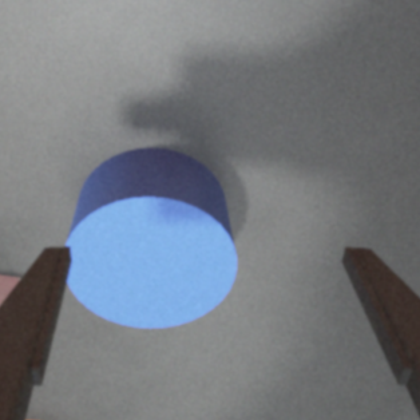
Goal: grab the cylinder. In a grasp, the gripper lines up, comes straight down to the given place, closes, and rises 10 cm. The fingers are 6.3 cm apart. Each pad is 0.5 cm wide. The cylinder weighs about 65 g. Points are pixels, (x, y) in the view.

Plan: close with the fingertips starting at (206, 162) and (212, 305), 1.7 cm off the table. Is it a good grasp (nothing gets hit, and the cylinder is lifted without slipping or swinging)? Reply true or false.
false
